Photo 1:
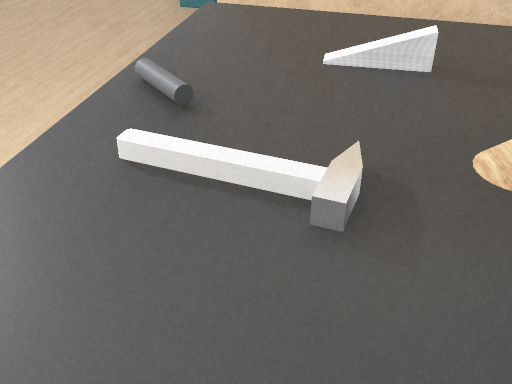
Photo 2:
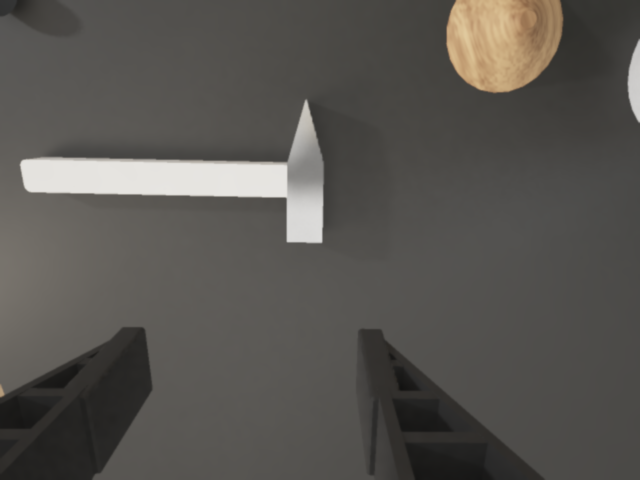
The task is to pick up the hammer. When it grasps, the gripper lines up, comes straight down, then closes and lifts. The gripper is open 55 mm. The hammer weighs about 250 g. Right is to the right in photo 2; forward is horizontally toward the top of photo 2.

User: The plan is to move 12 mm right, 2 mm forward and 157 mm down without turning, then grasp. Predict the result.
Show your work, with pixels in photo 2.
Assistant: Open fingertips: [267, 216] and [353, 217]
Their height above the table: 3 mm
Way in: clear.
The fingers overlap it by 18 mm from their tips.
Width at the pads: 21 mm
Once gripped, the pads press on it head-on.
Weight: about 250 g
Center of mass: [289, 184], 24 mm horizontally from the middle of where it's gripped
The pads can hold that.
Answer: It's held firmly, and lifts cleanly.

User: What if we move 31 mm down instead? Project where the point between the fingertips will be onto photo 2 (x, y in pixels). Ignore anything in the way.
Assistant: [267, 308]

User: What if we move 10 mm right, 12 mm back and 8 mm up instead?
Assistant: [288, 420]

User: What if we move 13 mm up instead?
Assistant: [244, 390]
